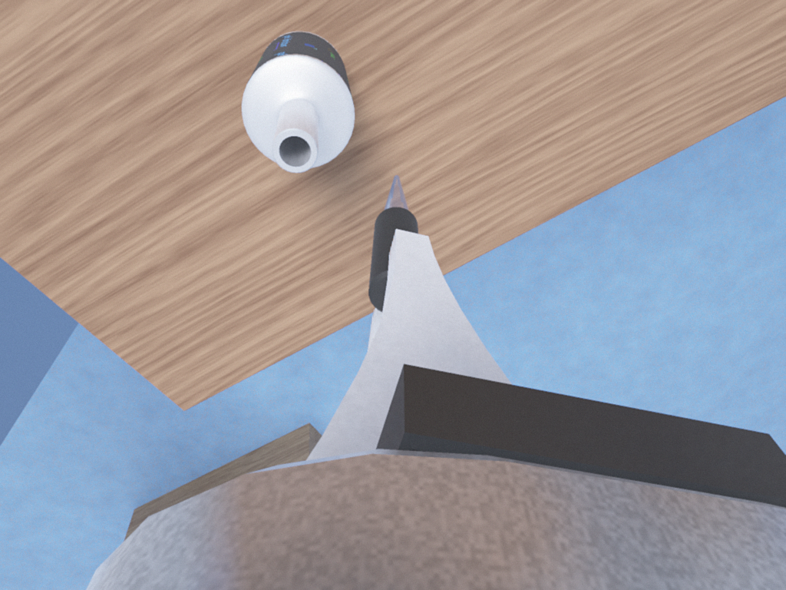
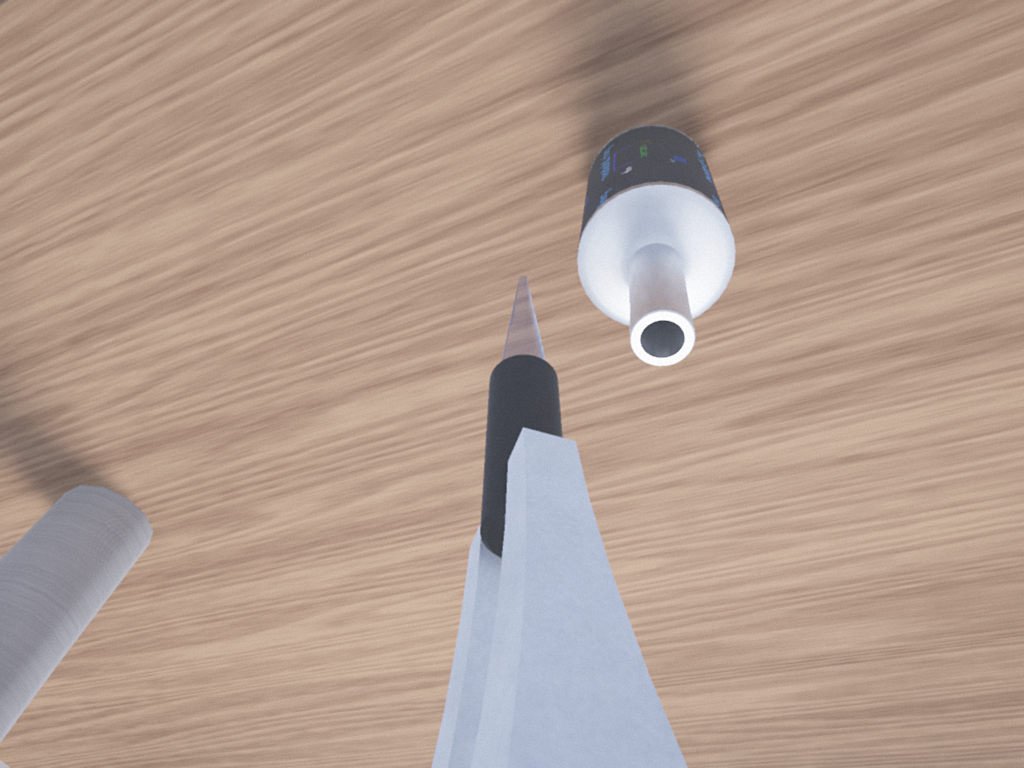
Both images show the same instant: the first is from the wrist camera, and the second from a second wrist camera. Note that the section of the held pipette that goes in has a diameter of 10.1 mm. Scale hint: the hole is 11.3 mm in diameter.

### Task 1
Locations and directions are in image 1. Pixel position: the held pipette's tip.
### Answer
(396, 177)
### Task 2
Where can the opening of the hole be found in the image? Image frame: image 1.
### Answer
(295, 151)
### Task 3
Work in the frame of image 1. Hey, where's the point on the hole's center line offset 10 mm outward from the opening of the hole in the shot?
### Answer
(294, 161)
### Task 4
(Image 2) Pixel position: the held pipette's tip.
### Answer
(522, 279)
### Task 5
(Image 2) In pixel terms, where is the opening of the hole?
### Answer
(662, 339)
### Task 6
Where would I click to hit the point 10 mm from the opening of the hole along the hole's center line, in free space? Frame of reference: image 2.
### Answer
(664, 360)
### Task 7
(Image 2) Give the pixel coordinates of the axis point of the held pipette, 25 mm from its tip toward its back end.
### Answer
(523, 332)
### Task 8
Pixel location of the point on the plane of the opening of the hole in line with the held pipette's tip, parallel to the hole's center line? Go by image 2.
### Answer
(523, 278)
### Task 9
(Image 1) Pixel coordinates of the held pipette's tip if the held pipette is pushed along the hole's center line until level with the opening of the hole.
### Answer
(396, 177)
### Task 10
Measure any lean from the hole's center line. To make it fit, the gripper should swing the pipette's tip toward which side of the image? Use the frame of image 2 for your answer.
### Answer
Right
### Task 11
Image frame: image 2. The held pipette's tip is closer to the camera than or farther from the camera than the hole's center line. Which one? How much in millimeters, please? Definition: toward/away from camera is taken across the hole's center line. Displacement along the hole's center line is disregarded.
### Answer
14.3 mm closer
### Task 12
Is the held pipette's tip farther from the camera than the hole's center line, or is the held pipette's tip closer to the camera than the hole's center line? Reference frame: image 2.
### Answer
closer
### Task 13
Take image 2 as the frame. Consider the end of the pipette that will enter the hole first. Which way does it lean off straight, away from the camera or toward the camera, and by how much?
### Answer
Toward the camera, 1.9°
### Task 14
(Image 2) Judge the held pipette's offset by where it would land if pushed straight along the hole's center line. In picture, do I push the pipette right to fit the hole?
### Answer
Yes
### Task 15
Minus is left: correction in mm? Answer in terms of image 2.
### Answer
35.5 mm
